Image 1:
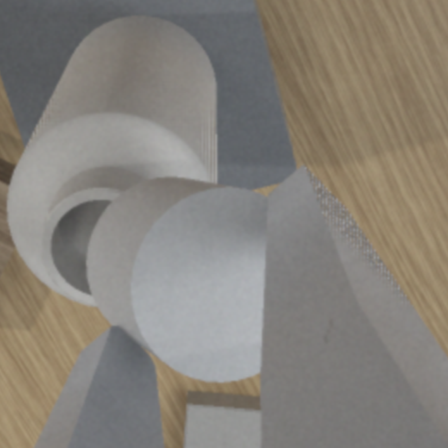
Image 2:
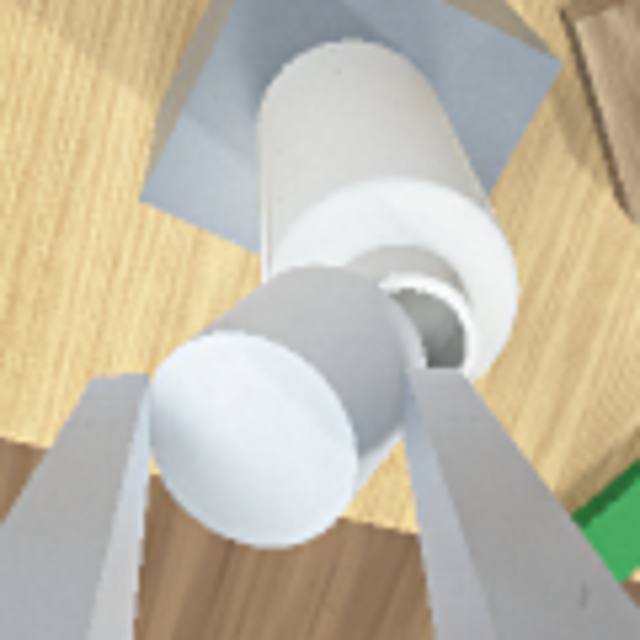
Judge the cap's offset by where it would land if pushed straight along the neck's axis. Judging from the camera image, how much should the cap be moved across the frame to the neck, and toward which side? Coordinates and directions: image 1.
10.4 mm toward the left
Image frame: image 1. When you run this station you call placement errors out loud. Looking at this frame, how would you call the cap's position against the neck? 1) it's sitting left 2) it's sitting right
2
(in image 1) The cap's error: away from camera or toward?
Toward the camera.
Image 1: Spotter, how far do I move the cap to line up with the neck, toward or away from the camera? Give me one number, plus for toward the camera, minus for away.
-5.6 mm
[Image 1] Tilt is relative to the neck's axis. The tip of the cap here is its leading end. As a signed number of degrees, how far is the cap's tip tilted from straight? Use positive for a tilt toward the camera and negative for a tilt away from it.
-19°
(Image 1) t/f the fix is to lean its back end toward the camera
false
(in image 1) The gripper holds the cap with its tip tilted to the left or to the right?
The tip is tilted to the left.
